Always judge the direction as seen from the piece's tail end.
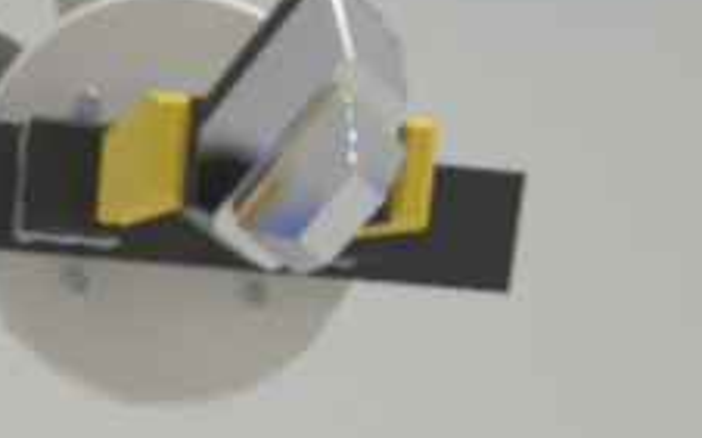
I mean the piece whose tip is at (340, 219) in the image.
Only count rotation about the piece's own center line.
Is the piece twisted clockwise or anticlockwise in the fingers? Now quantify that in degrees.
31° anticlockwise
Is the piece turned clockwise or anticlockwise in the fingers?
anticlockwise
